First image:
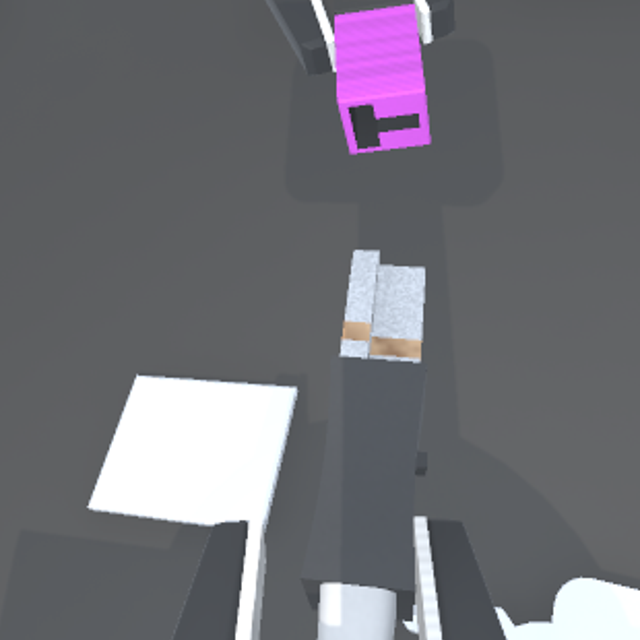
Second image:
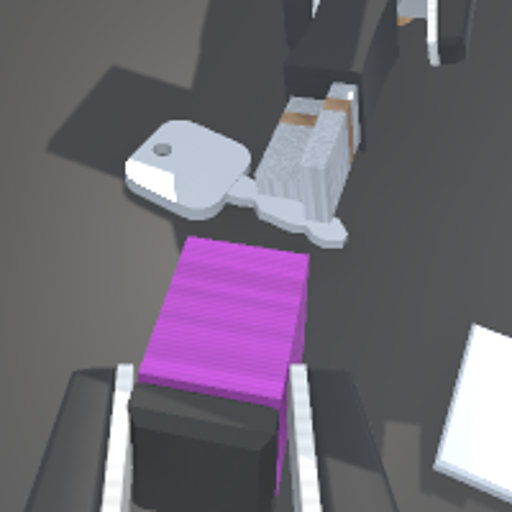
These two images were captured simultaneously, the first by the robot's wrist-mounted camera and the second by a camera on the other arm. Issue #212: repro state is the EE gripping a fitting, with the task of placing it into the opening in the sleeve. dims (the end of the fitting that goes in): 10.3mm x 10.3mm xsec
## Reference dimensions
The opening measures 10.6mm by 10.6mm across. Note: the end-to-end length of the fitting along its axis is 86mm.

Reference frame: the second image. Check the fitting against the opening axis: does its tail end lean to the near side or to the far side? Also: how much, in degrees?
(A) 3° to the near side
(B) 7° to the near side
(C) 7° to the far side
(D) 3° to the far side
B
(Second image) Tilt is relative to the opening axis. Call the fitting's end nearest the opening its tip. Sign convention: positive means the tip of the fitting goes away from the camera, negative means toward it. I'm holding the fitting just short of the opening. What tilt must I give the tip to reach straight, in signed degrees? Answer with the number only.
-7
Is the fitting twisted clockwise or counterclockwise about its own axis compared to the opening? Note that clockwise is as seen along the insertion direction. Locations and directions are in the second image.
Clockwise
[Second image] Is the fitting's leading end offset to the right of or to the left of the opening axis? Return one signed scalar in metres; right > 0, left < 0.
+0.0022
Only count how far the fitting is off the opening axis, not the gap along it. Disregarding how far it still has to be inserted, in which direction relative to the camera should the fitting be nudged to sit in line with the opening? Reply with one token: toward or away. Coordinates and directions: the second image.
toward
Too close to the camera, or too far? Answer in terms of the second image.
Too far.
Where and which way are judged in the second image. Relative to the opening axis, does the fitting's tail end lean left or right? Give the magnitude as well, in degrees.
Right, 7°
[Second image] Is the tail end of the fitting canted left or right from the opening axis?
Right
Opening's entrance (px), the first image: [385, 124]
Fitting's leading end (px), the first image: [390, 271]
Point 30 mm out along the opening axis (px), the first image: [399, 292]
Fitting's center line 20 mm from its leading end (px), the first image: [378, 398]
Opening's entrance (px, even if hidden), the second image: [247, 288]
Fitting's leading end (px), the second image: [290, 191]
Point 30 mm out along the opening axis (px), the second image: [288, 134]
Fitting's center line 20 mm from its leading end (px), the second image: [327, 101]
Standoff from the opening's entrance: 0.0238 m
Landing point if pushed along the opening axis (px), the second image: [259, 322]
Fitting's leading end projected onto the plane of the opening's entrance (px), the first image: [380, 144]
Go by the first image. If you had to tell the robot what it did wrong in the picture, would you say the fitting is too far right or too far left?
I'd say it's too far left.
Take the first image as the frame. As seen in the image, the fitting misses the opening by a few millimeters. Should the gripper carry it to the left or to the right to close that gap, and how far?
To the right, 1.2 mm
